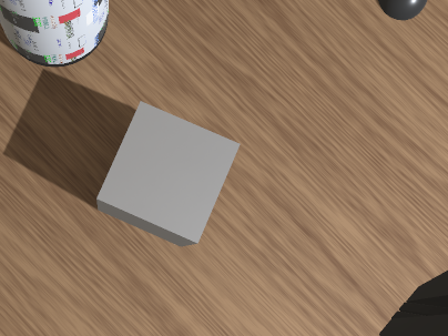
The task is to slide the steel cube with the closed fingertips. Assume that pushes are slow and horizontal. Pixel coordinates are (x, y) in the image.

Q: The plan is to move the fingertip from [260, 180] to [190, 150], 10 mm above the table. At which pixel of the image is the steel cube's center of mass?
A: [162, 180]

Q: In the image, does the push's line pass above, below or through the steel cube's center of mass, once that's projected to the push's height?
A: Above it

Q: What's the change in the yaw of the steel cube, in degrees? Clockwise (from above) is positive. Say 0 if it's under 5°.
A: -30
